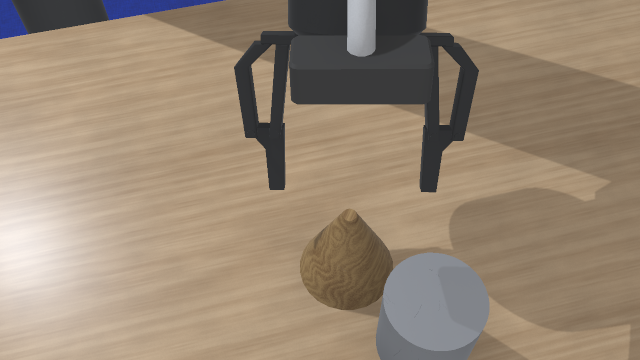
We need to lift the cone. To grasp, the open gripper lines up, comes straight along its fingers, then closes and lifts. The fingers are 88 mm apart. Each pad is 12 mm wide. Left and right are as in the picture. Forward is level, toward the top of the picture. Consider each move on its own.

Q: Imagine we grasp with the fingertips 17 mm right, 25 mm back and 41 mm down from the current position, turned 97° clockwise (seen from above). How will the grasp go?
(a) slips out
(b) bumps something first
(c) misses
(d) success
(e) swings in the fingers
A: b

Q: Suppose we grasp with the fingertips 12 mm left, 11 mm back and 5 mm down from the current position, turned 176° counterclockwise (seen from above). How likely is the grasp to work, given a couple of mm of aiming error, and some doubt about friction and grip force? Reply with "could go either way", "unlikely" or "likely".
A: unlikely

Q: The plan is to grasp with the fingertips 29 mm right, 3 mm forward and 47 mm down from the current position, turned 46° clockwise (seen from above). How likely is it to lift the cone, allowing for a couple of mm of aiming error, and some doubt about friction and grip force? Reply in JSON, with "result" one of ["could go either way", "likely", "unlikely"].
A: {"result": "unlikely"}

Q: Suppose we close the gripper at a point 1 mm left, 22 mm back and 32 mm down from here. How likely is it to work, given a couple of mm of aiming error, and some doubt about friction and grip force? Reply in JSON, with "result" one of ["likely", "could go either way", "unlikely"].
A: {"result": "could go either way"}

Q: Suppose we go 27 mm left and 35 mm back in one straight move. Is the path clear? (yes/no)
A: yes
